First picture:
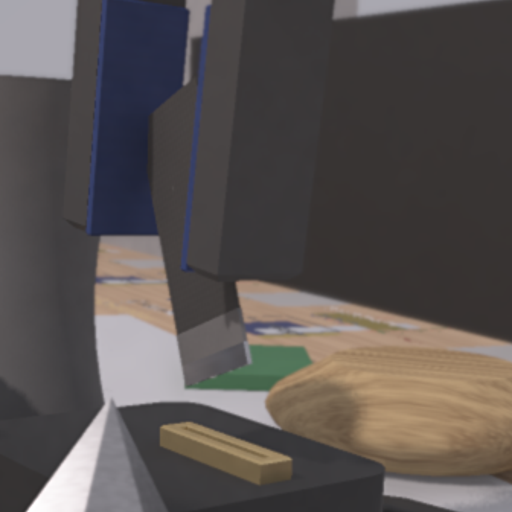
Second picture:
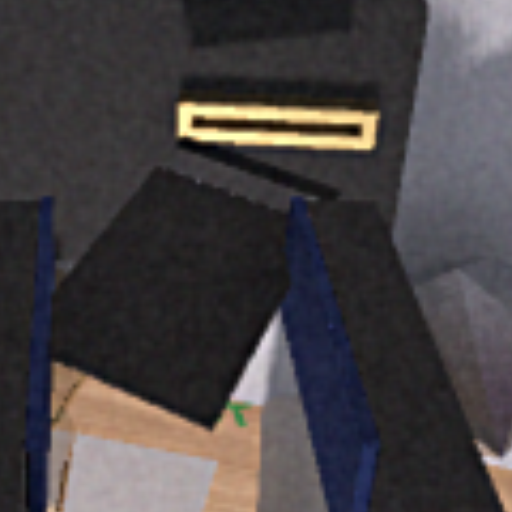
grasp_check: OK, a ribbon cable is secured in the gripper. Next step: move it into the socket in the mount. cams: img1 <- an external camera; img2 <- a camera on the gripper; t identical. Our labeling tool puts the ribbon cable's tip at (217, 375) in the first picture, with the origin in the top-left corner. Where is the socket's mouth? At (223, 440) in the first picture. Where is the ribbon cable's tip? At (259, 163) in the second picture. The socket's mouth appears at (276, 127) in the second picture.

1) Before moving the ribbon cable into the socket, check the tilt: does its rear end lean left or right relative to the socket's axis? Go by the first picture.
Left

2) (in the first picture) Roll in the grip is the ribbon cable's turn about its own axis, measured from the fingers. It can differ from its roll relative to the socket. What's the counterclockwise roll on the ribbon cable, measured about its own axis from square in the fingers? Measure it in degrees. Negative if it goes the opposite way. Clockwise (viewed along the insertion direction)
-7

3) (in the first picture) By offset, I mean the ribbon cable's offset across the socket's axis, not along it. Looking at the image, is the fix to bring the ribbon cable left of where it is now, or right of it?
The fix is to bring it right.

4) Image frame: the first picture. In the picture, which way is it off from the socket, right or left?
left

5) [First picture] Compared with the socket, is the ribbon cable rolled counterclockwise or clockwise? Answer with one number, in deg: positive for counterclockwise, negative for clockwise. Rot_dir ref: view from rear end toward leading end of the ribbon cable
-7

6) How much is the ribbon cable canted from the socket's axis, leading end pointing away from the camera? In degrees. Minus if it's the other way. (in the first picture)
-16

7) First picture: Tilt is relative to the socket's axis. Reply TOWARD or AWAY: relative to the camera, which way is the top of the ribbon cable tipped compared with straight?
AWAY

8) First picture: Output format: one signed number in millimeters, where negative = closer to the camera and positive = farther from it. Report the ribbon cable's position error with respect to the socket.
2

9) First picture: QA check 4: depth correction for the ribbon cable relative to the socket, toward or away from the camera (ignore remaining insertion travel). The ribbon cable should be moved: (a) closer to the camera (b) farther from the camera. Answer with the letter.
a

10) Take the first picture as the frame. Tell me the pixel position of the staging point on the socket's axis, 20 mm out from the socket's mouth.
(227, 332)

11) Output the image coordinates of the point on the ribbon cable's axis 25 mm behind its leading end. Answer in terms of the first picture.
(192, 243)

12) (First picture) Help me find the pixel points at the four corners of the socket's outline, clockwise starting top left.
(178, 426), (187, 425), (272, 455), (263, 457)

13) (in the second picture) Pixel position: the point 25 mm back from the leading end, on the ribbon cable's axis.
(198, 254)

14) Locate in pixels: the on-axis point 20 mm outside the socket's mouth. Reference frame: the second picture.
(282, 196)

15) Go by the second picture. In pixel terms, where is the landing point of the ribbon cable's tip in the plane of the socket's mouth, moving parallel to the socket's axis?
(257, 125)

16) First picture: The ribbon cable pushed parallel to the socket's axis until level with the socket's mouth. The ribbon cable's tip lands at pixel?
(214, 437)
